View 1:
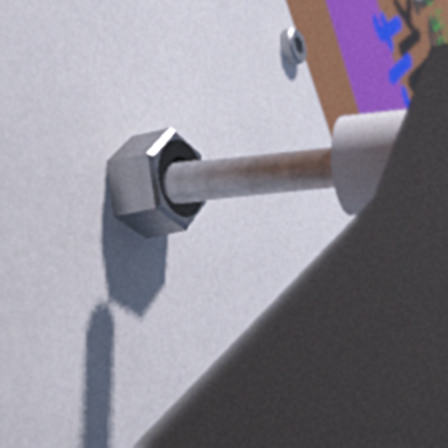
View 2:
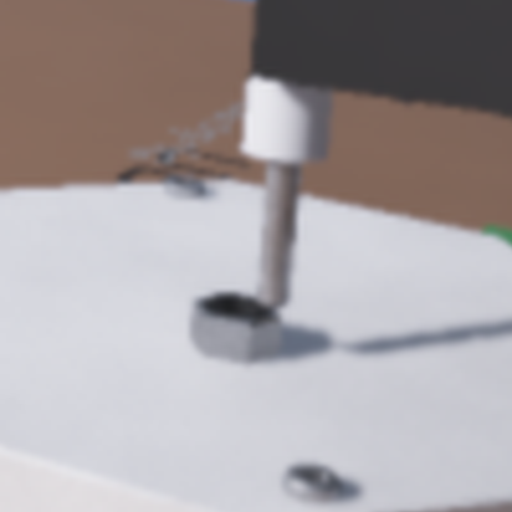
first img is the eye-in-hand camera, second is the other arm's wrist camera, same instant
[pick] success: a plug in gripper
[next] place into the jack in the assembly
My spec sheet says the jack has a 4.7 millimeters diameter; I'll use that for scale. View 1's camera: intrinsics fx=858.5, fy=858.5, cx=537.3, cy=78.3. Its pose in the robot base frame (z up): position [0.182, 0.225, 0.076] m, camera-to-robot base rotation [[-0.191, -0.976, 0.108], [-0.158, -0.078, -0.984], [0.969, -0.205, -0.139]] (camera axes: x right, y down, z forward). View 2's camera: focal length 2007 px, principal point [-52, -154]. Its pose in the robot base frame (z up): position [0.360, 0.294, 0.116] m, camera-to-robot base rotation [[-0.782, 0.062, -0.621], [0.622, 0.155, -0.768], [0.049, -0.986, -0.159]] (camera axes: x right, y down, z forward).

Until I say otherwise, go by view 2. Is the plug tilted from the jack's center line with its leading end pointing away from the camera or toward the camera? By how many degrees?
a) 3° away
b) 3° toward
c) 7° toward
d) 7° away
c
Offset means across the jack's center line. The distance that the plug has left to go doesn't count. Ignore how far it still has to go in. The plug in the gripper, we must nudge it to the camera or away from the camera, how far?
Away from the camera, 2.7 mm.
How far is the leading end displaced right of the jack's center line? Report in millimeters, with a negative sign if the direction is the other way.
+4.1
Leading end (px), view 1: [170, 183]
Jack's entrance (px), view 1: [181, 178]
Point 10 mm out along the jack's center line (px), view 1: [270, 159]
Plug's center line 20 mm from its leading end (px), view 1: [367, 163]
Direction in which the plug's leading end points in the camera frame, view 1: [-0.99, 0.11, 0.08]
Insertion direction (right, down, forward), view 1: [-0.97, 0.20, 0.14]
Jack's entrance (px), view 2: [237, 306]
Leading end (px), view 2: [272, 305]
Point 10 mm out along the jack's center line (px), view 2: [243, 226]
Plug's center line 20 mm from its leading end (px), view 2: [287, 136]
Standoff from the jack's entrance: 1.7 mm
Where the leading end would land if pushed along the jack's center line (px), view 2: [271, 319]
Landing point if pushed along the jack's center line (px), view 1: [155, 186]
